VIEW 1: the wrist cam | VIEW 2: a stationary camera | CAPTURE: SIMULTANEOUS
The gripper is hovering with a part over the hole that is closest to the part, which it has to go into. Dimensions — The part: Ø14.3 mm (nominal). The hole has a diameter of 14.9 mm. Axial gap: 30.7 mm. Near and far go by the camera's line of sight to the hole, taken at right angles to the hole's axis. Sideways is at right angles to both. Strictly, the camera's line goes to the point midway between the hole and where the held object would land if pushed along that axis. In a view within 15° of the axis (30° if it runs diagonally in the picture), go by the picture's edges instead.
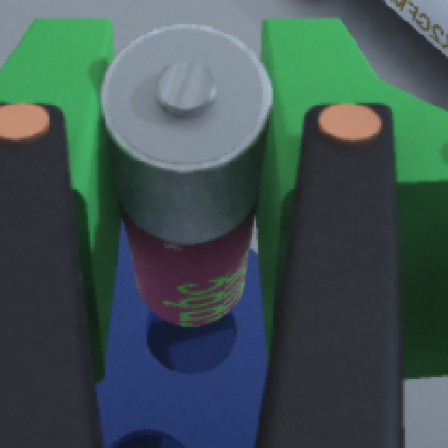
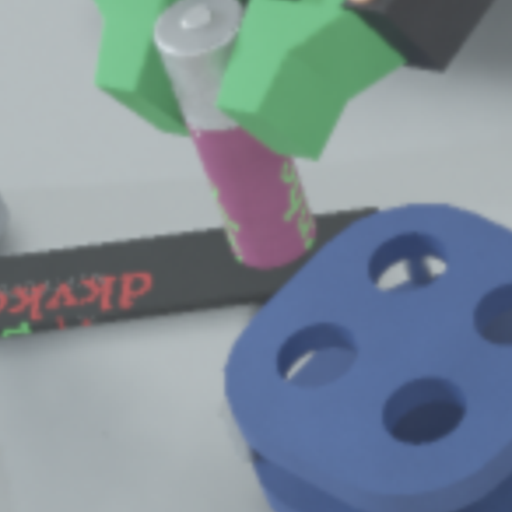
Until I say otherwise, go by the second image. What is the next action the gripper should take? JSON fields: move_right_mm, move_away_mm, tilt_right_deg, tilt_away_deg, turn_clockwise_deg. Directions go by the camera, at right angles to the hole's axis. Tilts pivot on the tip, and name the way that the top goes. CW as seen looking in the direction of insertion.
{"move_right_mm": 0.3, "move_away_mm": -0.1, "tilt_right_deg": 0, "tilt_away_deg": 0, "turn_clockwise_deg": 0}
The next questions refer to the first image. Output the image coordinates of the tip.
(190, 275)
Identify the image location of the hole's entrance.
(190, 330)
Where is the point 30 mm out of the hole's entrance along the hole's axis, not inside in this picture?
(188, 277)
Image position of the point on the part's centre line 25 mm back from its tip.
(188, 205)
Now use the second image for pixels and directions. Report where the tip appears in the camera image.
(274, 237)
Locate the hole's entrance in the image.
(317, 354)
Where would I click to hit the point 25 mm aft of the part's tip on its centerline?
(238, 133)
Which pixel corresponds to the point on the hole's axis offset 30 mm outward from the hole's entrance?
(277, 240)
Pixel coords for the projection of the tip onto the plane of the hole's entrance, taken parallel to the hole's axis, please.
(315, 355)
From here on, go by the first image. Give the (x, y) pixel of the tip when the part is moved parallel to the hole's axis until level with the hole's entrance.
(192, 329)
